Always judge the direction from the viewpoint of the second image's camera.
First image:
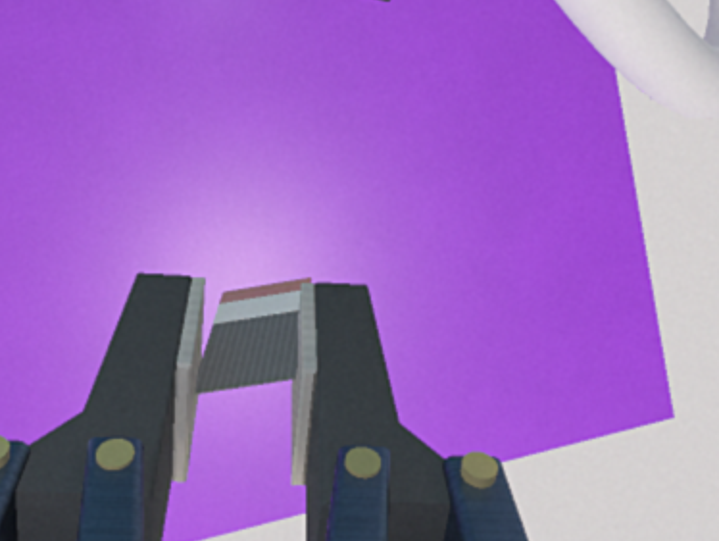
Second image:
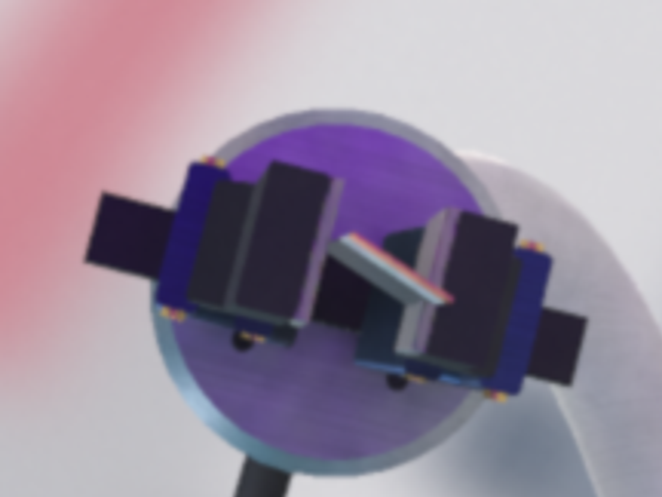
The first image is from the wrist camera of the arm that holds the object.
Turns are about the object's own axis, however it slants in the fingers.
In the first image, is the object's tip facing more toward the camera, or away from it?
away

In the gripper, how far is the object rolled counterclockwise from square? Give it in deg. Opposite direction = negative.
-18.5
